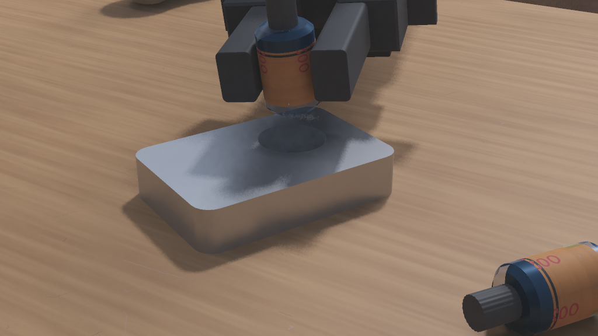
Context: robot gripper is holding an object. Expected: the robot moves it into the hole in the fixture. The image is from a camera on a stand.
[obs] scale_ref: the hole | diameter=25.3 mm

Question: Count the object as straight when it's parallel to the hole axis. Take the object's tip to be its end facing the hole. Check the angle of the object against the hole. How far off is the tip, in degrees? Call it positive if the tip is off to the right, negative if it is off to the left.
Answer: +6.5°

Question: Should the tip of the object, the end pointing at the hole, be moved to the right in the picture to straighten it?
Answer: No

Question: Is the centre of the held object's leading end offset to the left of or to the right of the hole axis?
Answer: Right

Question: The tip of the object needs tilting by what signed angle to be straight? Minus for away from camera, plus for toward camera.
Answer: +3.5°

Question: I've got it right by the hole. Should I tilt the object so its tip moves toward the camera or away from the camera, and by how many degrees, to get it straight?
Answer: Tip toward the camera, 3.5°
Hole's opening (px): (292, 138)
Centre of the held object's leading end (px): (294, 105)
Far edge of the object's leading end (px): (293, 95)
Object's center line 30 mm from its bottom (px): (283, 26)
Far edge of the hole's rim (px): (291, 124)
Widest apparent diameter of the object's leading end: 46 px
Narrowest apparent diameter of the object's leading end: 20 px
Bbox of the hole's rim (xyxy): [257, 124, 326, 152]
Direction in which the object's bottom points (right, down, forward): [0.12, 0.86, 0.50]
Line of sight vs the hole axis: 65.7°
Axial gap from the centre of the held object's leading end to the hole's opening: 13.5 mm
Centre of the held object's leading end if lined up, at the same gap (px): (291, 104)
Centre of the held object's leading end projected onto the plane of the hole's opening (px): (294, 139)
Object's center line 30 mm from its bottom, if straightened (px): (293, 24)
